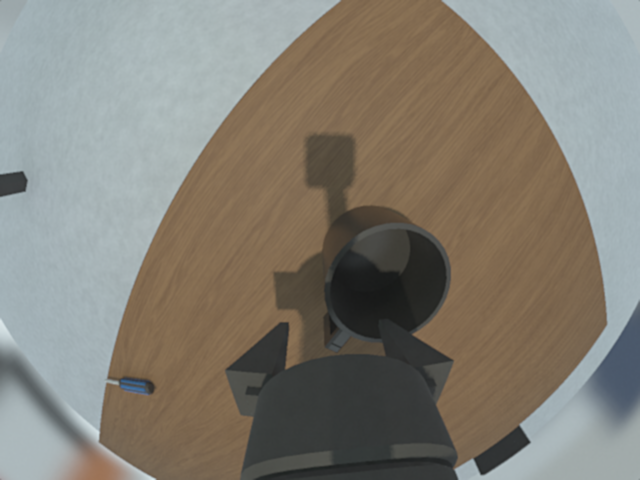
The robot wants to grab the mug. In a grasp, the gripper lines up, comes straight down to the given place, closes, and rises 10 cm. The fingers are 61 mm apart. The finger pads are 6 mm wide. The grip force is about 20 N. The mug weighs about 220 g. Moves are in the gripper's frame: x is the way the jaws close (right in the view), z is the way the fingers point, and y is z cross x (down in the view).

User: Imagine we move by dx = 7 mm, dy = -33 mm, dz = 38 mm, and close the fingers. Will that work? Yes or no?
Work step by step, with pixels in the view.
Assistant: Open fingertips: [300, 260] and [380, 259]
Their height above the table: 38 mm
Way in: clear.
The fingers overlap it by 41 mm from their tips.
Width at the pads: 8 mm
Once gripped, the pads press on it about 10° from head-on.
Weight: about 220 g
Center of mass: [372, 269], 39 mm horizontally from the middle of where it's gripped
The pads can hold that.
Answer: Yes
